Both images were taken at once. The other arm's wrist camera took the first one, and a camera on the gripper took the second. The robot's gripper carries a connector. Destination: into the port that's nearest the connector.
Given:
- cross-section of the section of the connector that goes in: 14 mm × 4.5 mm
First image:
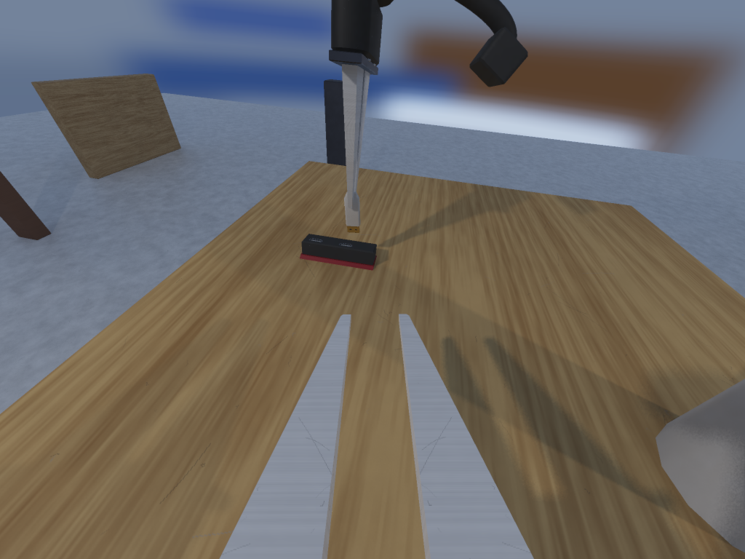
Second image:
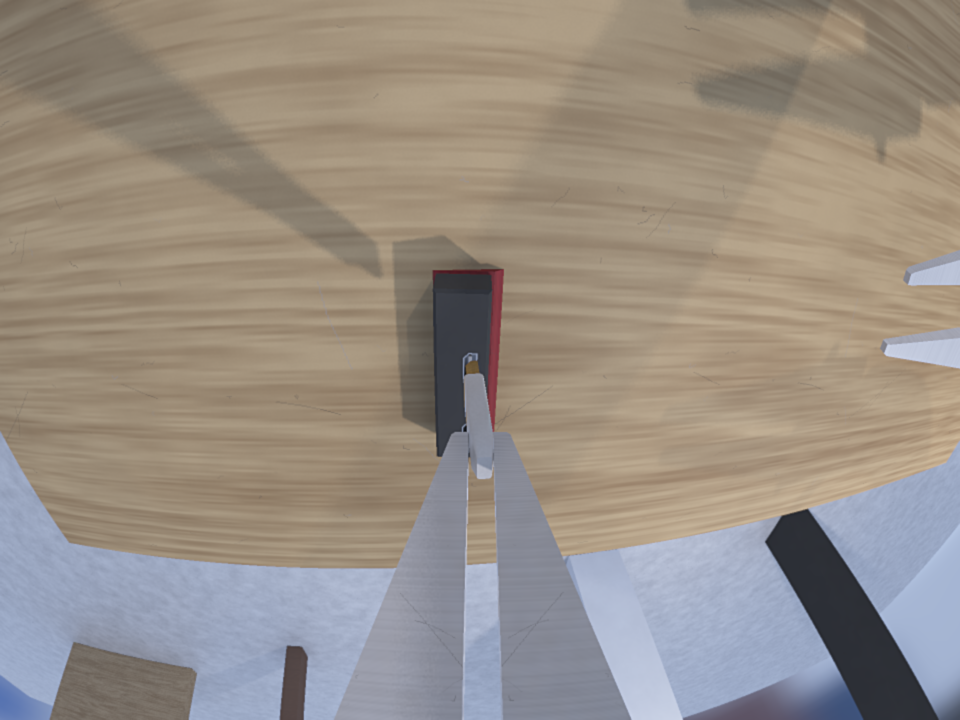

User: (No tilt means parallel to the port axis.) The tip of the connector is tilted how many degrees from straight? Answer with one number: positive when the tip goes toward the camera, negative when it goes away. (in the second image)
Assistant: +5°

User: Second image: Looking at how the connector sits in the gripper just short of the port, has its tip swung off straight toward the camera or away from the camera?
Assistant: Its tip has swung 5° toward the camera.

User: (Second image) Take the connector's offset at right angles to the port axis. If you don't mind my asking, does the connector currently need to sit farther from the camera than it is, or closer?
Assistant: farther

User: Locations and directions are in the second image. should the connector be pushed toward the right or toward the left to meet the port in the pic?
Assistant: toward the left

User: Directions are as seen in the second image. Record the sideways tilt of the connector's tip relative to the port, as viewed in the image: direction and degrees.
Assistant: Left, 6°

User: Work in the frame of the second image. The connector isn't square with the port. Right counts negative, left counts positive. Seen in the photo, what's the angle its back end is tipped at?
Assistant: -6°
